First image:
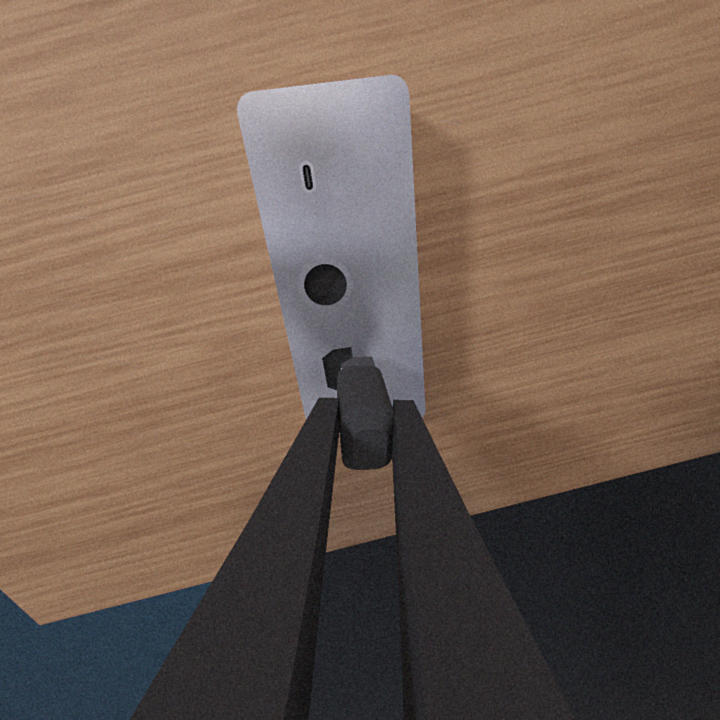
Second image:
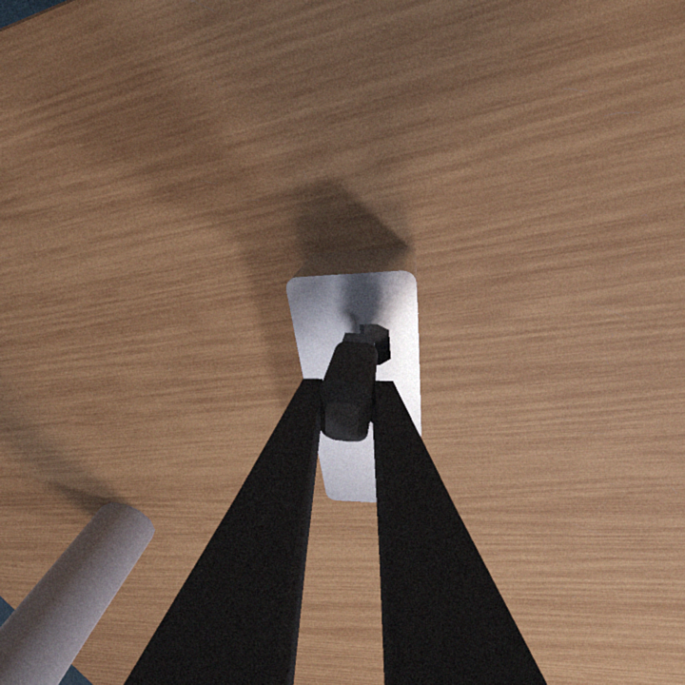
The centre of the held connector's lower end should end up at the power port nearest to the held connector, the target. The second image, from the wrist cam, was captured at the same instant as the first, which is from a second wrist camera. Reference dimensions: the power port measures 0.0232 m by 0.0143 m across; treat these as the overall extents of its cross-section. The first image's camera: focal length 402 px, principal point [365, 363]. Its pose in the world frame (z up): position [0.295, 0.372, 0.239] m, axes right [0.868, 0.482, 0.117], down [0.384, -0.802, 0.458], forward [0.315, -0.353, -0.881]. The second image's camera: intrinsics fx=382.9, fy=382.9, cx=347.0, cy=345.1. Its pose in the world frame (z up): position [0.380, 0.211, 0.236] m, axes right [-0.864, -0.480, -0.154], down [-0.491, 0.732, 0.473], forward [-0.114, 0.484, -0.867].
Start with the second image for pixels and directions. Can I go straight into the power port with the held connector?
No. Twist the held connector 8° anticlockwise, as seen from its rear end. Shift the held connector 7 mm to the right and 2 mm nearer to the camera. Then guide it straight in.
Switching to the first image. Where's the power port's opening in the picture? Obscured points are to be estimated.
[339, 370]
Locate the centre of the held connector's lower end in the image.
[356, 379]
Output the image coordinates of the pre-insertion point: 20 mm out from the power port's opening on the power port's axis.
[342, 392]
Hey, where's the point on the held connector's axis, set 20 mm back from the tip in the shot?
[360, 403]
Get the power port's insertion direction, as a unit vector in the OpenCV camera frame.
[-0.12, -0.46, 0.88]
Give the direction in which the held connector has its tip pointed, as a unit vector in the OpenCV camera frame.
[-0.12, -0.46, 0.88]
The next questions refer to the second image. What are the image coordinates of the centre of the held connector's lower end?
[359, 354]
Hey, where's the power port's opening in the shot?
[375, 345]
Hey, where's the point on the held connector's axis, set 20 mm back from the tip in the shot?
[353, 377]
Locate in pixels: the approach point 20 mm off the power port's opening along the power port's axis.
[371, 366]
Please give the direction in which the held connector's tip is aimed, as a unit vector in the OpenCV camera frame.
[0.15, -0.47, 0.87]
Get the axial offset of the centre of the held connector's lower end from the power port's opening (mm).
10 mm
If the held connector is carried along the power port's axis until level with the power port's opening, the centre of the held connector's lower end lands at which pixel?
[361, 345]
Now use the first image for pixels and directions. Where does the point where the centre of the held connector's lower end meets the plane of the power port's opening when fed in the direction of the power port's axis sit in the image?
[354, 368]
